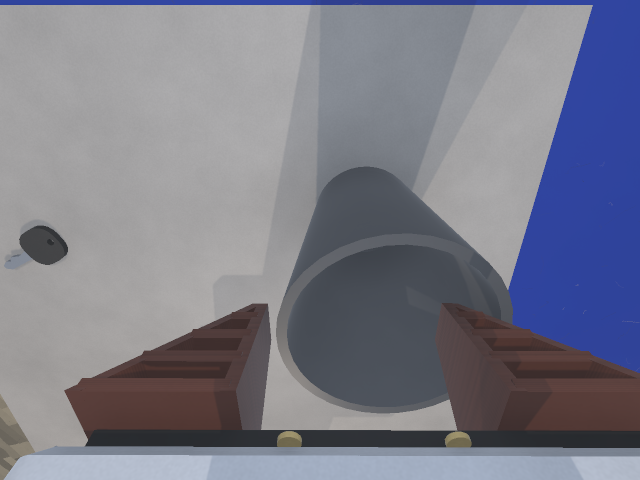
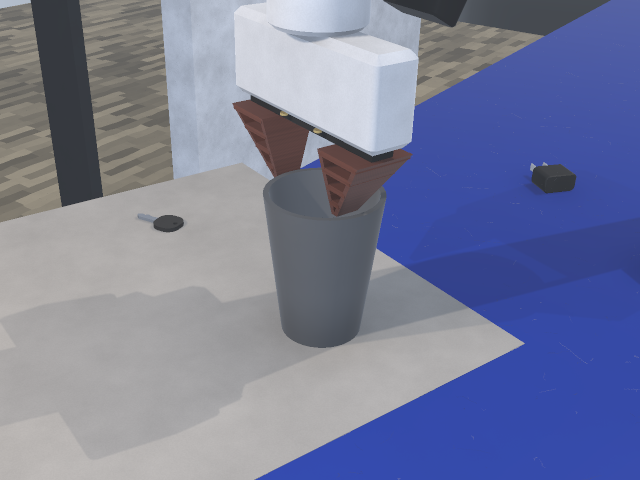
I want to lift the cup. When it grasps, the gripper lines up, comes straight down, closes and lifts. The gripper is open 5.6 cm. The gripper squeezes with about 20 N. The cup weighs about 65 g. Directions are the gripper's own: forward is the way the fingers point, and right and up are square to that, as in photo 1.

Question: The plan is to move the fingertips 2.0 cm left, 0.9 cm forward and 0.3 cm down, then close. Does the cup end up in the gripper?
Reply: Yes

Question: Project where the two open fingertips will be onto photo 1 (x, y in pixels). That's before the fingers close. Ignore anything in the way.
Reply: [216, 312] and [372, 312]

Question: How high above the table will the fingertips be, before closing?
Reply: 8.2 cm
